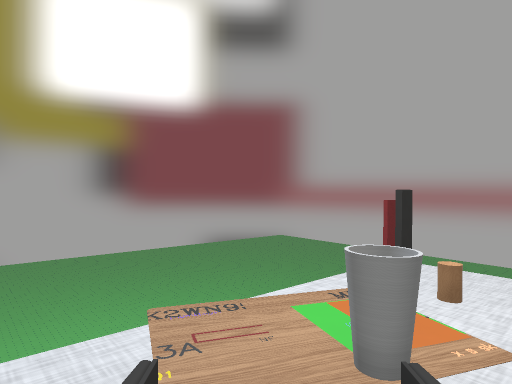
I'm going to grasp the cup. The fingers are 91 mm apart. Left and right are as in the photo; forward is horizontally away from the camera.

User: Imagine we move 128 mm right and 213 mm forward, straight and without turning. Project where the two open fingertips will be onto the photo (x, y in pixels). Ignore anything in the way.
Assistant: (347, 260) and (438, 261)

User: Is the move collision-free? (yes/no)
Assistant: no

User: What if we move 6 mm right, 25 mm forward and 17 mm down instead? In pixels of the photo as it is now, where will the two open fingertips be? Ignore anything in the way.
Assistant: (186, 379) and (388, 381)

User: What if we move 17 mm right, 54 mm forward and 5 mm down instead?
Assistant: (218, 327) and (389, 329)

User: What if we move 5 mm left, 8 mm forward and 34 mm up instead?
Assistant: (152, 275) and (380, 277)

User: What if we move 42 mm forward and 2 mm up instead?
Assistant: (182, 322) and (364, 324)

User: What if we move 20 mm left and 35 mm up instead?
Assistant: (106, 276) and (348, 279)
